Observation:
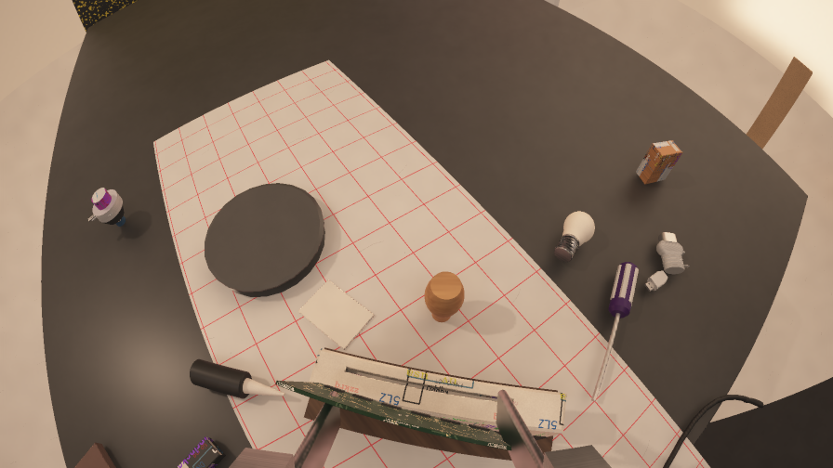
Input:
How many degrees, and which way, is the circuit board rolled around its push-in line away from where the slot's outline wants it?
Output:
3.4° clockwise.

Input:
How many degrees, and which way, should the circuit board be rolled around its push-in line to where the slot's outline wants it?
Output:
3.4° counterclockwise.

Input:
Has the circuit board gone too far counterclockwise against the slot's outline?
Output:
No

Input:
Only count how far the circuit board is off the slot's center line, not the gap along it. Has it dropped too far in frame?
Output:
Yes

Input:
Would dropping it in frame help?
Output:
No

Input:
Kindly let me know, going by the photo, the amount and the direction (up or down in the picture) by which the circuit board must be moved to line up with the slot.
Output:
Up, 12.6 mm

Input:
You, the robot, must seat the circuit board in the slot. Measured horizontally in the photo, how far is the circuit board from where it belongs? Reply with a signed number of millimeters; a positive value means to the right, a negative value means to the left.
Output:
-13.1 mm

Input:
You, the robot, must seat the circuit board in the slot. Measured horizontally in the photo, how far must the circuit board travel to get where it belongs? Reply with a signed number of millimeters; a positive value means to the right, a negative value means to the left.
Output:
+13.1 mm

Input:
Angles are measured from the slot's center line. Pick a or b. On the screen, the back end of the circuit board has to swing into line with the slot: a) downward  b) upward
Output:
b

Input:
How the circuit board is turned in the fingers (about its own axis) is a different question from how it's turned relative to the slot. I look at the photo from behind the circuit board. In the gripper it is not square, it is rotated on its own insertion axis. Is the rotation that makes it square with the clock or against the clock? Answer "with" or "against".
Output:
against

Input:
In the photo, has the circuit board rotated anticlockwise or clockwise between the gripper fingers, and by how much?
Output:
It has rotated 15.6° clockwise between the fingers.

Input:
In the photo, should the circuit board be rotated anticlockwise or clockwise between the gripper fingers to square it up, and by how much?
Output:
It should be rotated 15.6° anticlockwise between the fingers.
